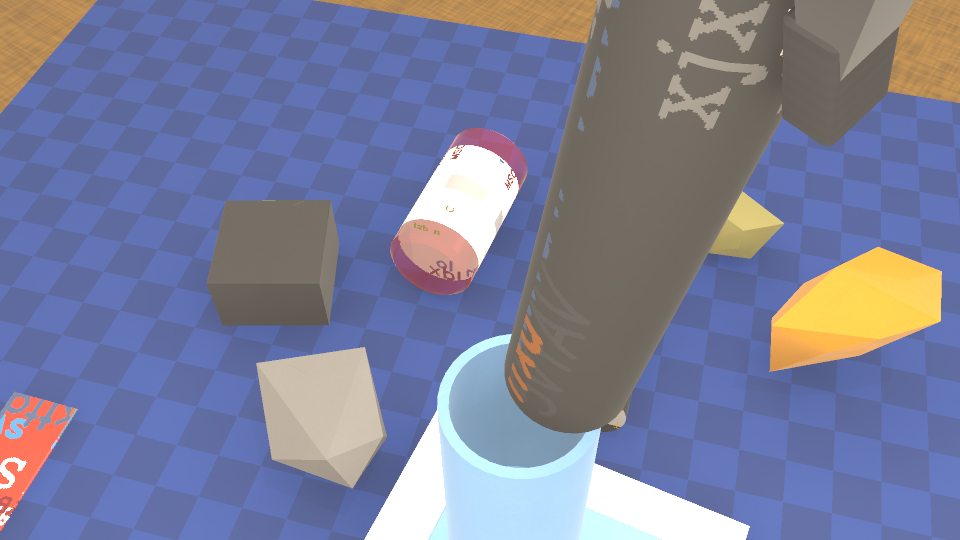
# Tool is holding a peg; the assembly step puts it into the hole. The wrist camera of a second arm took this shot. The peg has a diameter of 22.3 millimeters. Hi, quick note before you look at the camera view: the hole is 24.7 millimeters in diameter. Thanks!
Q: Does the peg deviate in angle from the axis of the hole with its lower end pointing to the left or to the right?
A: left

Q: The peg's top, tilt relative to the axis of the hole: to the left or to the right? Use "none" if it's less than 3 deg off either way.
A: right

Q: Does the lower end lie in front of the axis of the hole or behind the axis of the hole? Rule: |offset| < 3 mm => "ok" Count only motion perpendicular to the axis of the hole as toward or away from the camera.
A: behind

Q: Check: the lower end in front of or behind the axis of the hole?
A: behind

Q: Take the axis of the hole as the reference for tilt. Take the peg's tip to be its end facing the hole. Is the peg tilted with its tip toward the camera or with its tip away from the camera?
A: It's tilted 6° with its tip away from the camera.

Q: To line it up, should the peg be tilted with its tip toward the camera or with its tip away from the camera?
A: Tilt it 6° with its tip toward the camera.
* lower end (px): (567, 373)
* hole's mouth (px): (520, 402)
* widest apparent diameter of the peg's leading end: 129 px
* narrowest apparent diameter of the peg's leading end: 113 px
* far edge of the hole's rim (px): (526, 343)
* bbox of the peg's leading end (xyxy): [504, 317, 631, 433]
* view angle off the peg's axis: 28 deg
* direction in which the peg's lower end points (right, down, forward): [-0.10, 0.53, 0.84]
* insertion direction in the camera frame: [0.01, 0.62, 0.78]
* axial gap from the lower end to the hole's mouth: 1.8 mm
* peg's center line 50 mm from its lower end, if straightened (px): (592, 170)
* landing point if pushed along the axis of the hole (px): (567, 378)
